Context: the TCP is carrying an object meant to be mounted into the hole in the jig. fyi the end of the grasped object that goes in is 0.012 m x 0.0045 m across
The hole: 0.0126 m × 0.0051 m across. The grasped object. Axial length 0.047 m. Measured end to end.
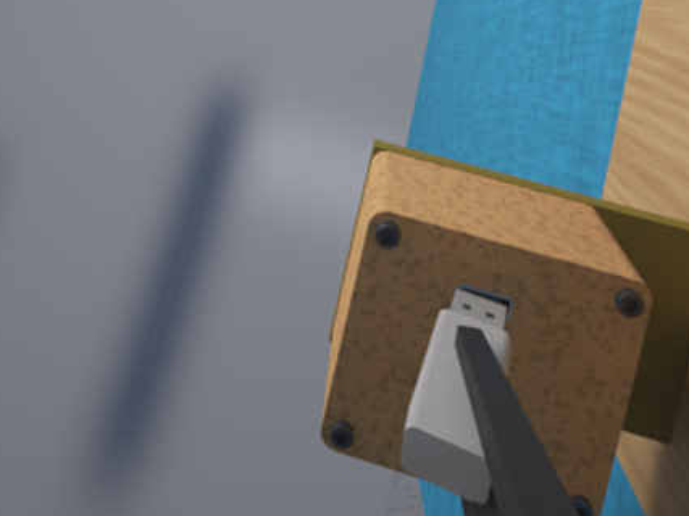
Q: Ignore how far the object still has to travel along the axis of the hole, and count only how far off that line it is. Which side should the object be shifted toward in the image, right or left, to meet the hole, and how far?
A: Right, 1.0 mm
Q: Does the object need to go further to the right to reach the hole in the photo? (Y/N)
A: Y
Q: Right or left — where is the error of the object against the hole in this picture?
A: Left
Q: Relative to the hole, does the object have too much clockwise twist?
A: No.
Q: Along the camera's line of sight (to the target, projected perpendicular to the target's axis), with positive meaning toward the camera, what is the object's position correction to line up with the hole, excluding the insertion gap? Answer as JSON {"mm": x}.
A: {"mm": -5.0}
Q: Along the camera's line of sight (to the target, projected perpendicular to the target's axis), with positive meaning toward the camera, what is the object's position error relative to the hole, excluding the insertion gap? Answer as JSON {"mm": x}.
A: {"mm": 5.0}
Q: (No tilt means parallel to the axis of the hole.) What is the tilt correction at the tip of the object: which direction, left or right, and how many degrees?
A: Left, 15°
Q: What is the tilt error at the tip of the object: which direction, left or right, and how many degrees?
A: Right, 15°
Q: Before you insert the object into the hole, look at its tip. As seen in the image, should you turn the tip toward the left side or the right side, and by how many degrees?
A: The left side, 15 degrees
